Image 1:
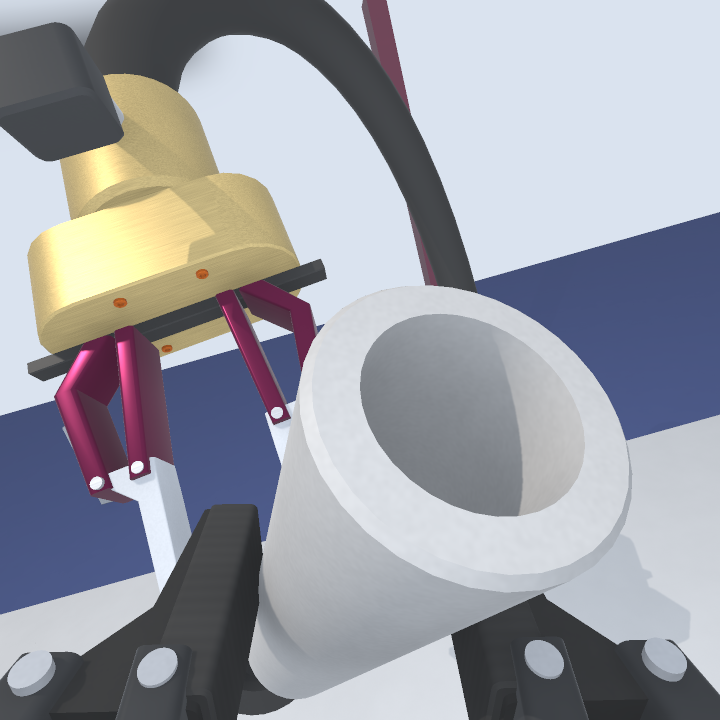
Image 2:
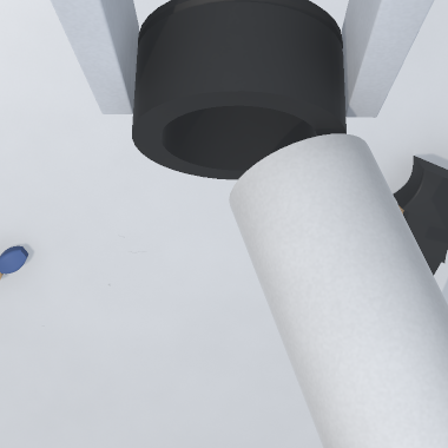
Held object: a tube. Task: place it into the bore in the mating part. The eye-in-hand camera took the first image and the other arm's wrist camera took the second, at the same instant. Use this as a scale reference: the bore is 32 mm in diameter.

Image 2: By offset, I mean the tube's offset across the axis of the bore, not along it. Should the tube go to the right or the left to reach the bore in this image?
The left
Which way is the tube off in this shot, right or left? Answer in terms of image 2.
It's off to the right.
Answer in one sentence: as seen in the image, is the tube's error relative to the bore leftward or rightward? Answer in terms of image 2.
Its error is rightward.
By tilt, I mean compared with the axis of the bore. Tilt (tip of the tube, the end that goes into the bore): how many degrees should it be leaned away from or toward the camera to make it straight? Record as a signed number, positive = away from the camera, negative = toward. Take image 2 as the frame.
-6.6°
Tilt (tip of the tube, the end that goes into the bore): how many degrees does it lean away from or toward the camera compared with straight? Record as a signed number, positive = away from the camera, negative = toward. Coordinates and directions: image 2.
6.6°
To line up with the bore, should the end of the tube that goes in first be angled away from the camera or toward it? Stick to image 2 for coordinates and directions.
toward
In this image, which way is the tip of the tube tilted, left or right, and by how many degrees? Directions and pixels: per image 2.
Left, 20.2 degrees
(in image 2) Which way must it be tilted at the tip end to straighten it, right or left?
right
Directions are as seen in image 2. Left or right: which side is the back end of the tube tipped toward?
Right
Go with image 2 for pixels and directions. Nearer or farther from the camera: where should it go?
nearer
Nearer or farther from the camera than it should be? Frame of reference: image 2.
farther
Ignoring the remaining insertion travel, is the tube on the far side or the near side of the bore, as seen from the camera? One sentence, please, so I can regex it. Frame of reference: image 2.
It is on the far side.
